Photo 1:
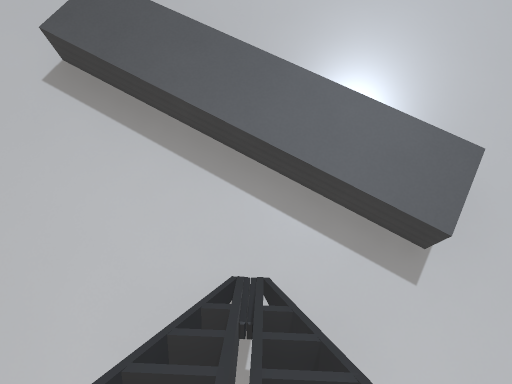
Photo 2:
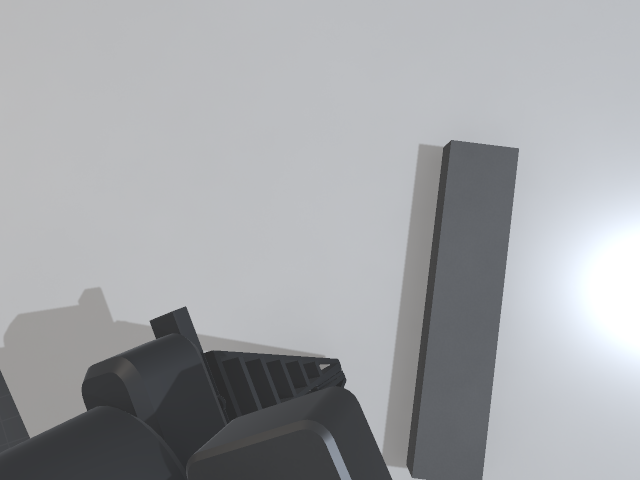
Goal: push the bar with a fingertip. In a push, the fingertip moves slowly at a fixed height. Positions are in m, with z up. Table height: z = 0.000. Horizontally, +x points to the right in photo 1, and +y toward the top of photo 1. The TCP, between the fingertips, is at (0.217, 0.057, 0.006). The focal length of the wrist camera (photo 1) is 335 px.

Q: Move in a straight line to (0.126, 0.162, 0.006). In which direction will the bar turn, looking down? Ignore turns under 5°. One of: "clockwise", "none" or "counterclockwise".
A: none

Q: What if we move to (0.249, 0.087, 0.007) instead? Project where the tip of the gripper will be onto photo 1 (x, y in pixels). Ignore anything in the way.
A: (354, 181)

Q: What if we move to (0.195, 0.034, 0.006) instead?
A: (157, 381)
